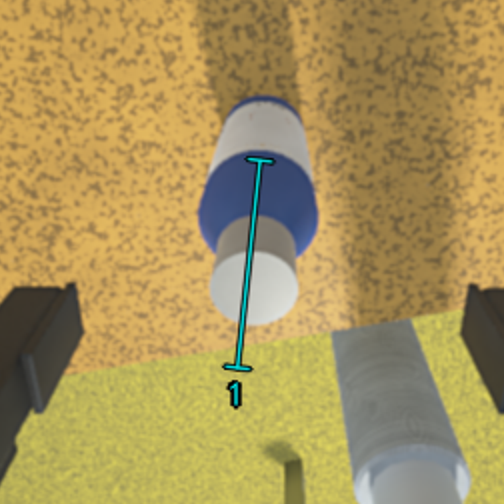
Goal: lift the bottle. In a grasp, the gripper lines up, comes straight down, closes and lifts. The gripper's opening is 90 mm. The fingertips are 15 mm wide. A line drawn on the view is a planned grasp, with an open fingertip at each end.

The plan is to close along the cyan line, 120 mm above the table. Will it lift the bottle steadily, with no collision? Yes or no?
Yes
